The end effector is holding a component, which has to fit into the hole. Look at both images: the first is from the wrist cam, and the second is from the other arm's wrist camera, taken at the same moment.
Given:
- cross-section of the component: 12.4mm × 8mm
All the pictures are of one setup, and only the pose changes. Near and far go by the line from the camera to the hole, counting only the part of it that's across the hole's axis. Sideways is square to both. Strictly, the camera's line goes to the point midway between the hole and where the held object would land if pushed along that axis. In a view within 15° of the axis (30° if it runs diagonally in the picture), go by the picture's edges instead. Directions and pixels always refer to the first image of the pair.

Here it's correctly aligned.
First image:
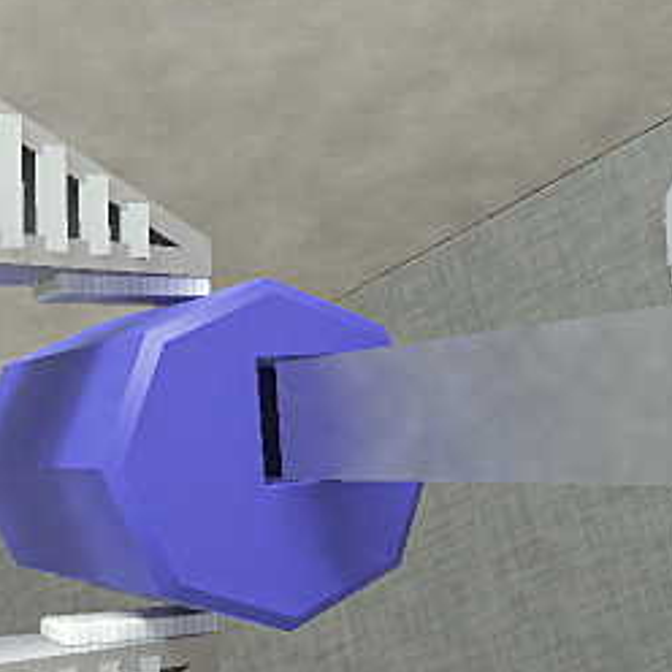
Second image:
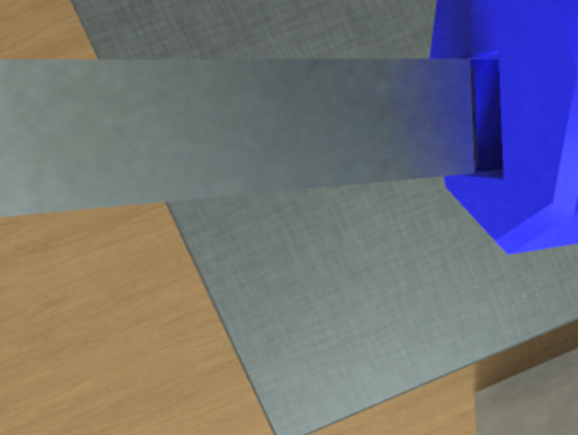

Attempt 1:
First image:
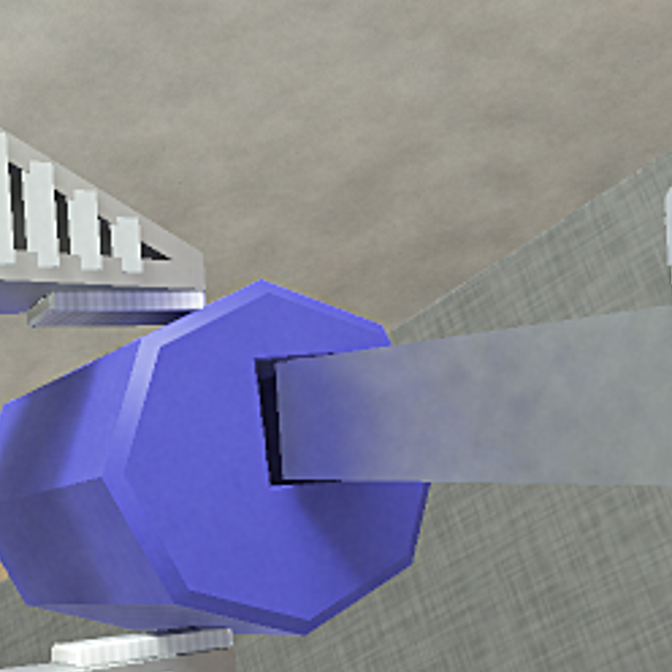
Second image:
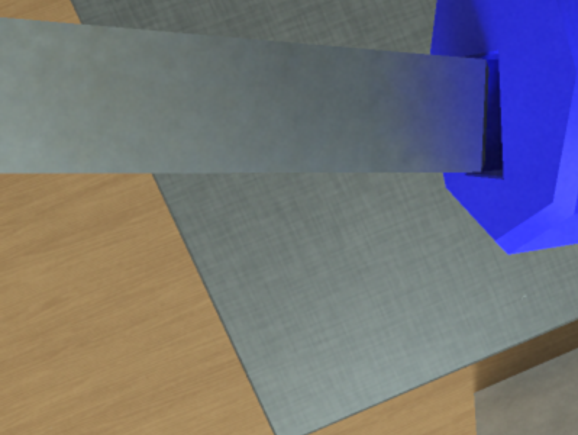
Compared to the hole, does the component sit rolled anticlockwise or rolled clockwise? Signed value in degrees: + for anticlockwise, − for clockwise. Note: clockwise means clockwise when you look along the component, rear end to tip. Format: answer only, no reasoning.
-2
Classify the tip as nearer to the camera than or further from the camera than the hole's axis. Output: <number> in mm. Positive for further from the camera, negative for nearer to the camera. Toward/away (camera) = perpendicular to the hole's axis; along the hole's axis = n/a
0.5
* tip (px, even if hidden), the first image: [310, 419]

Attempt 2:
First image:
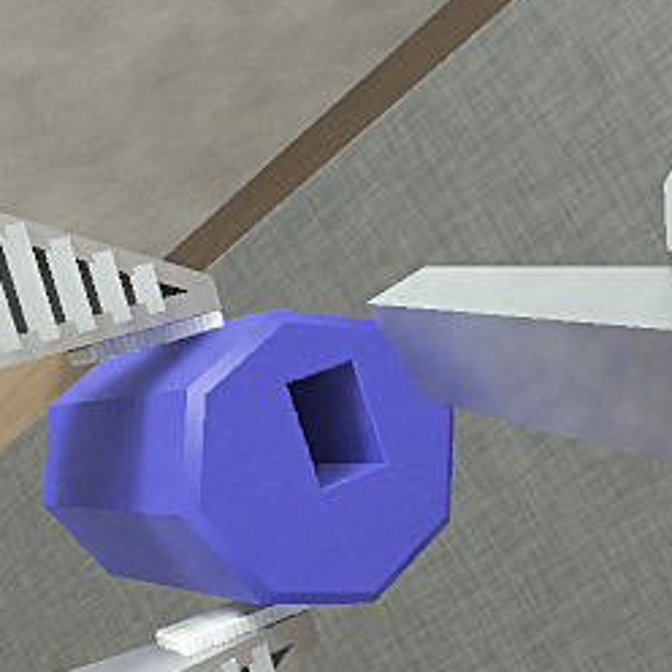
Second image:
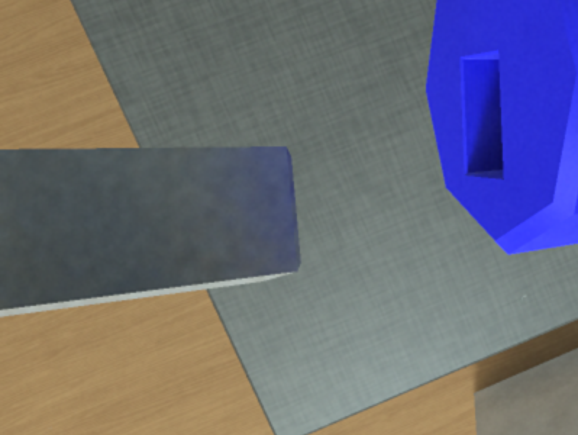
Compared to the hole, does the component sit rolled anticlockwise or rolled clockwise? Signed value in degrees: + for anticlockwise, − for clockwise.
14
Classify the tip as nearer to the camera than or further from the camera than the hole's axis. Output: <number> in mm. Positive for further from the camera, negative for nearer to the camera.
1.4
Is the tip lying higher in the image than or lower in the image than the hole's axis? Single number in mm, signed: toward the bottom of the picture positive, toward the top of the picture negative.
-9.8
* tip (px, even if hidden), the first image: [421, 332]

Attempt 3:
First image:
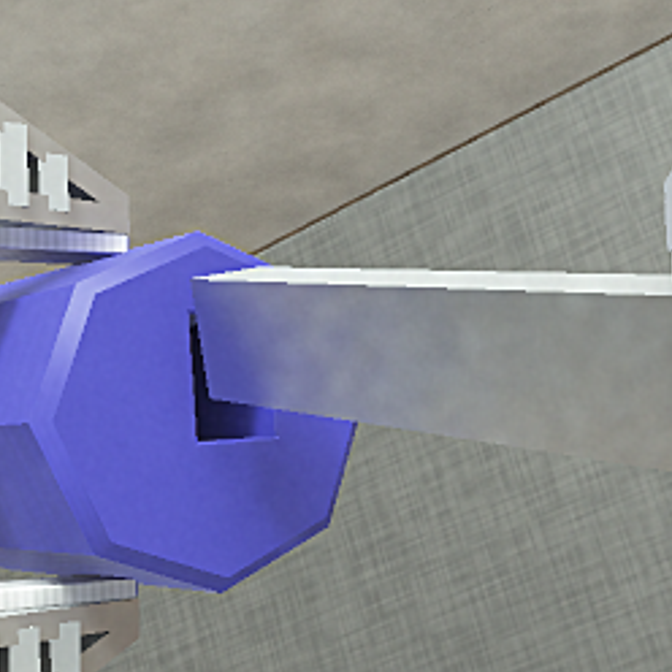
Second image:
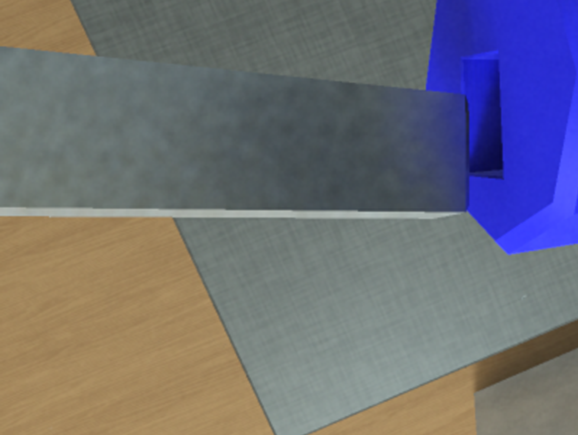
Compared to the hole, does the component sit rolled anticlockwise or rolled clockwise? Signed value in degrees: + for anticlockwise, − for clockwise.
10
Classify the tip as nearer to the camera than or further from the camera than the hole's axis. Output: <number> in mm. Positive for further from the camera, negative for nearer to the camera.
-2.0
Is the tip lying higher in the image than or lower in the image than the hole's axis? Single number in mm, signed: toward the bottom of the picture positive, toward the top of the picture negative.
-4.7
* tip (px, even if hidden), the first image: [230, 331]

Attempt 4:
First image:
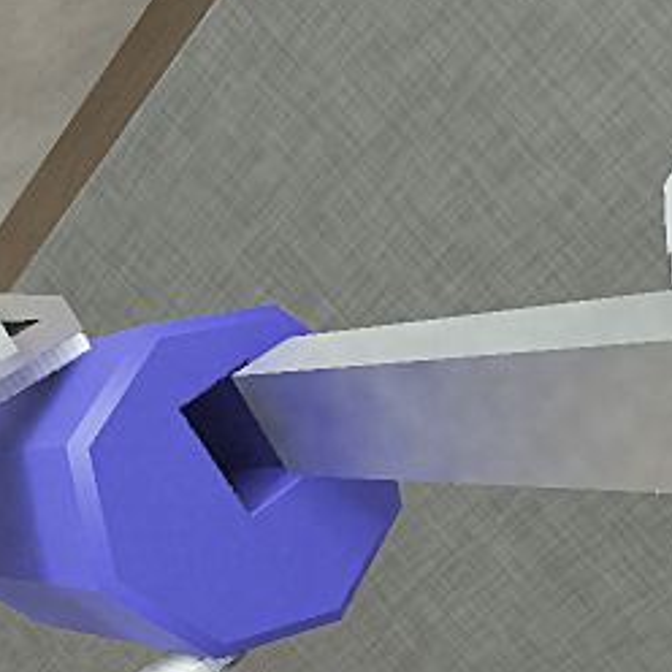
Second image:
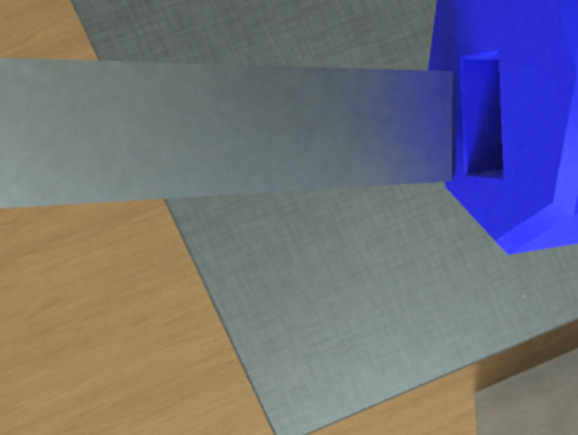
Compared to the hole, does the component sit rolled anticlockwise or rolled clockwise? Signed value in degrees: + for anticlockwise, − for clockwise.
-2
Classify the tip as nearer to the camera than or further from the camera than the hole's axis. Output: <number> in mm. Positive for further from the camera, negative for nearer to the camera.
3.4
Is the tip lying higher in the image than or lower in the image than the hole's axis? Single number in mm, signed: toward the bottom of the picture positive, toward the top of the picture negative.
-2.9
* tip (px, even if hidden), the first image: [286, 406]

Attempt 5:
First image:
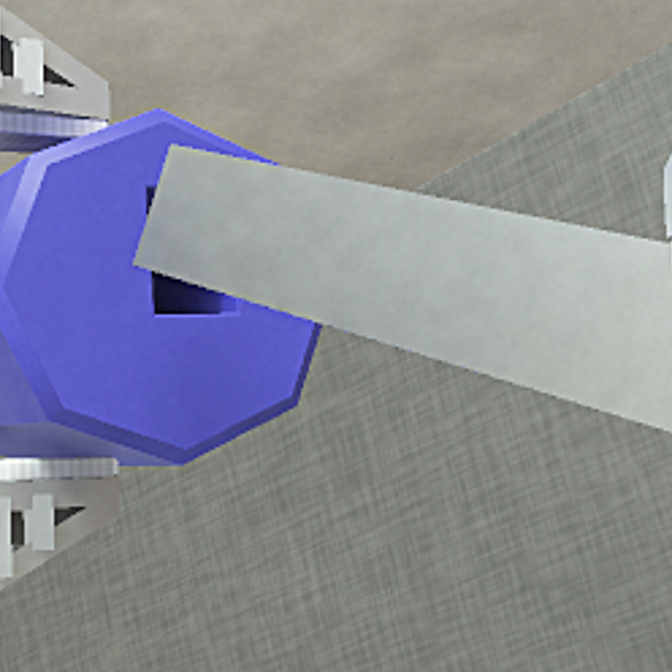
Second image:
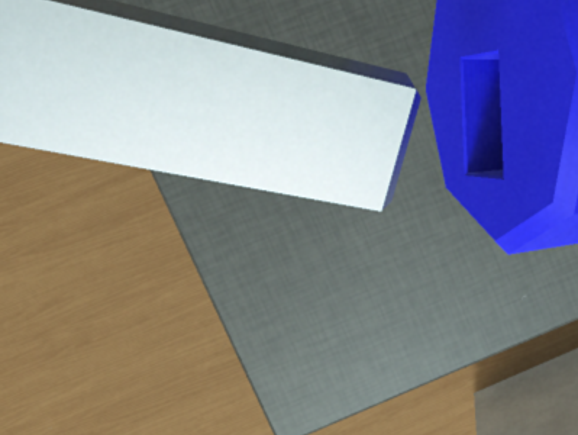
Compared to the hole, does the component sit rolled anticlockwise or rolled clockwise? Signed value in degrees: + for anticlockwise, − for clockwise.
-16
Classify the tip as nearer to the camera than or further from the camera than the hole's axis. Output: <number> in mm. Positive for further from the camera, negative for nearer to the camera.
-4.1
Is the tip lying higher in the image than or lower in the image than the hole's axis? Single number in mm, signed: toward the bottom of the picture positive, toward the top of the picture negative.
-3.9
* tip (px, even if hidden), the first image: [181, 215]
